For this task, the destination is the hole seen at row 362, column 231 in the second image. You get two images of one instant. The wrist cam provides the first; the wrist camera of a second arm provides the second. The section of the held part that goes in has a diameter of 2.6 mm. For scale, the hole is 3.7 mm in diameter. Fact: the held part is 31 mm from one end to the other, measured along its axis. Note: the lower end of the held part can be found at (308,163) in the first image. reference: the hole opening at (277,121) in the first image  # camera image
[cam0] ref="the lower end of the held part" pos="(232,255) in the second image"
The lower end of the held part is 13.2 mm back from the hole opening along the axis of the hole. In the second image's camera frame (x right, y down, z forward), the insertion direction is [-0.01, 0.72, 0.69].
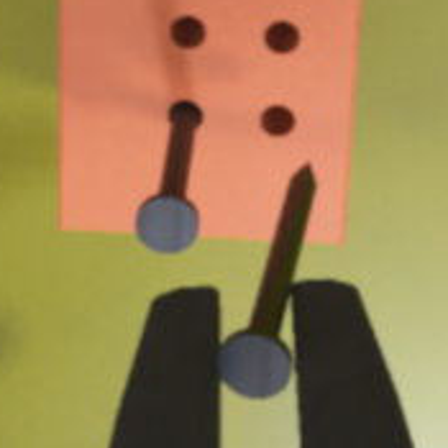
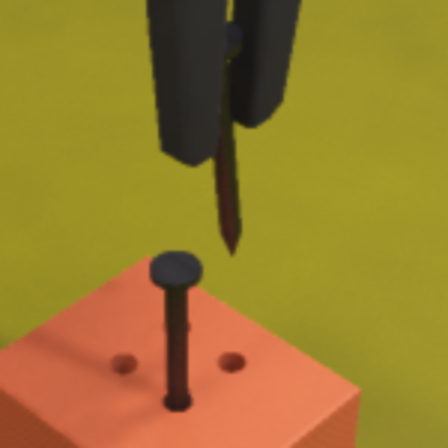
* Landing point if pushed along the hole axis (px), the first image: (310,96)
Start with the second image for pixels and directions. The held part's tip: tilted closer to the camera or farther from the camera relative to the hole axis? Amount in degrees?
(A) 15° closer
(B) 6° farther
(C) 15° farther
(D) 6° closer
B
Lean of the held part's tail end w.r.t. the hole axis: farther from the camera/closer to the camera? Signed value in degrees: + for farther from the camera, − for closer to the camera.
-6
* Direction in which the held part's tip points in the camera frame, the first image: [0.13, -0.34, 0.93]
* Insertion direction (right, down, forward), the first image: [0.01, -0.34, 0.94]
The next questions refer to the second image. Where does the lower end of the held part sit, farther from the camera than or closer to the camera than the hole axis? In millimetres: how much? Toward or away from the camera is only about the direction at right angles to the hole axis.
4.3 mm farther
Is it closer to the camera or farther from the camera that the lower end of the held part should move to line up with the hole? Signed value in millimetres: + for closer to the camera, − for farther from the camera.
4.3
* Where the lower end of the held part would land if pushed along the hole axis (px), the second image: (231,338)
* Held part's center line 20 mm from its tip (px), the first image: (275,285)
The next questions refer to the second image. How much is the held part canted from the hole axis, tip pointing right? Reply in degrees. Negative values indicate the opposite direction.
4
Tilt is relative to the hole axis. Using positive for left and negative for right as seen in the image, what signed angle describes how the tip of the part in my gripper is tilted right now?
-4°
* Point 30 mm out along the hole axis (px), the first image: (267,292)
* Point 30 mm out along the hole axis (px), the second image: (235,158)
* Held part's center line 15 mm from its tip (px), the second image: (224,157)
